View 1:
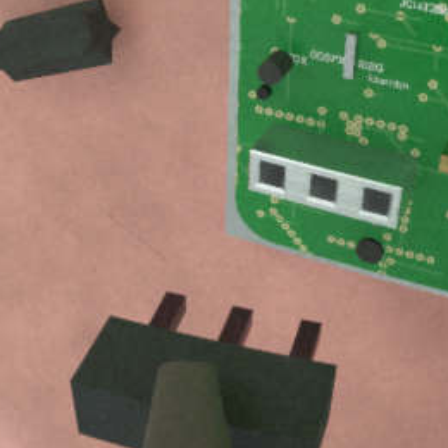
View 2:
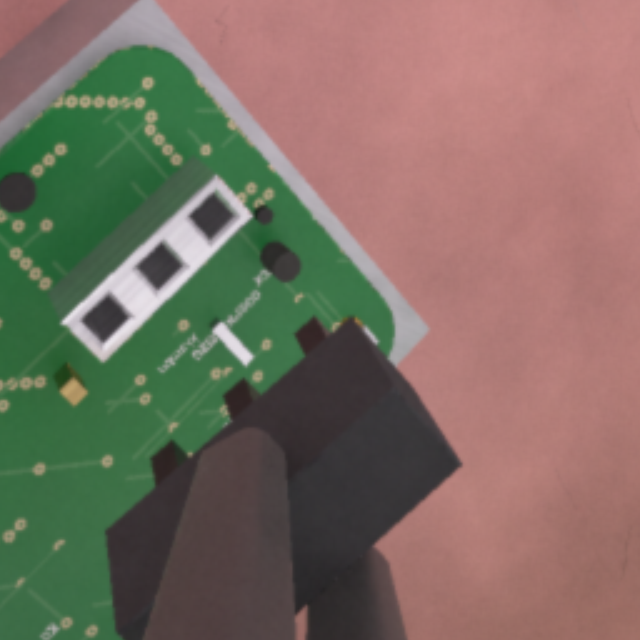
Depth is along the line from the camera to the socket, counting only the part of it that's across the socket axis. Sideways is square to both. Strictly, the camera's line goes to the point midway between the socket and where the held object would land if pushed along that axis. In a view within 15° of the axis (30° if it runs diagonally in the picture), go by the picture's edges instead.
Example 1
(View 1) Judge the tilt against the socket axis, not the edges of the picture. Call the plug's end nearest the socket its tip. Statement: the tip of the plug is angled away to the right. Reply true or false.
false
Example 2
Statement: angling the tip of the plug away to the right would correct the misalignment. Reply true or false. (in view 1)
true
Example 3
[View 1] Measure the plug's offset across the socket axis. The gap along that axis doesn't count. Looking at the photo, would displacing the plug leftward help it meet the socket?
Yes
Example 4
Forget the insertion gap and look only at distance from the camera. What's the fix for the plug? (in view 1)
Move it away from the camera.
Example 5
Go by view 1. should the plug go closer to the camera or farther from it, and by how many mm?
farther from the camera, 1 mm
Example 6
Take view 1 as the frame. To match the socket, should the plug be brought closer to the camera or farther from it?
Farther
